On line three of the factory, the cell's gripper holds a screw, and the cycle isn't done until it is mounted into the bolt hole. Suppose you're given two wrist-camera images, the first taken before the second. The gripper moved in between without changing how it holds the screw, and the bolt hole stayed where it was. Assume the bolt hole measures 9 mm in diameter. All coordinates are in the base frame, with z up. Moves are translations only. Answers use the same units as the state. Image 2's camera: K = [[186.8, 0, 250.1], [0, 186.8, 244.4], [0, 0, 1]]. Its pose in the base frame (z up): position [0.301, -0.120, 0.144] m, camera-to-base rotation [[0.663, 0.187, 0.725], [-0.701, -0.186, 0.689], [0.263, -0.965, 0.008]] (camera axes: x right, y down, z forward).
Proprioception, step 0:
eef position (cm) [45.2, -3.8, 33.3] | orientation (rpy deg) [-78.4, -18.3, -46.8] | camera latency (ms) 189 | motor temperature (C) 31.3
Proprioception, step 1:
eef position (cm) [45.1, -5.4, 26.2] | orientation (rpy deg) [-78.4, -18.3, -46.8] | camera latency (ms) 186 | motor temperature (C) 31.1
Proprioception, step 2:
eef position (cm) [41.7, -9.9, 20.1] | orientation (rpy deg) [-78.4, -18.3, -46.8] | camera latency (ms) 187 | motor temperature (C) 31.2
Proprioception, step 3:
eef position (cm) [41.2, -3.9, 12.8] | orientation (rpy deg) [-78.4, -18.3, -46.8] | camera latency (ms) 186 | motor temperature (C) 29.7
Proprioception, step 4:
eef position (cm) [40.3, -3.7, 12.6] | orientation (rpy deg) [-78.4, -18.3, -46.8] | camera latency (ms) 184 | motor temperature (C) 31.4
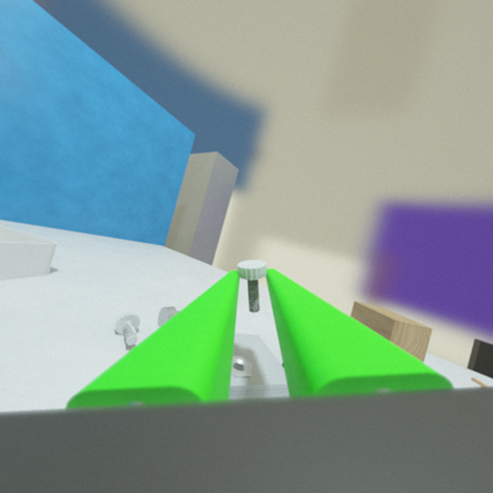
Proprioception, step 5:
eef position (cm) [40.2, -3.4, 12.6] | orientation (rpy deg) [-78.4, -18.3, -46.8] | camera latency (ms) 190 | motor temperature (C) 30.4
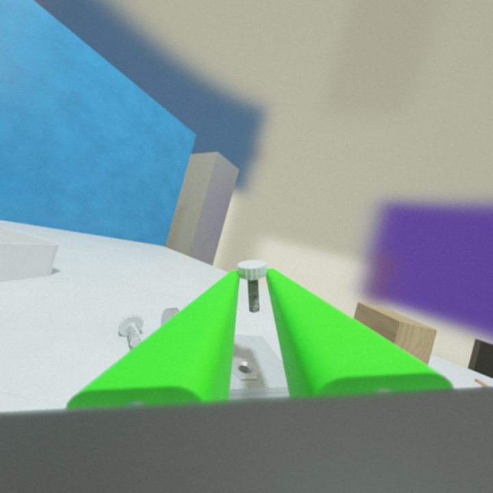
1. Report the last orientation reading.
[-78.4, -18.3, -46.8]
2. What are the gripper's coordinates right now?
[40.2, -3.4, 12.6]
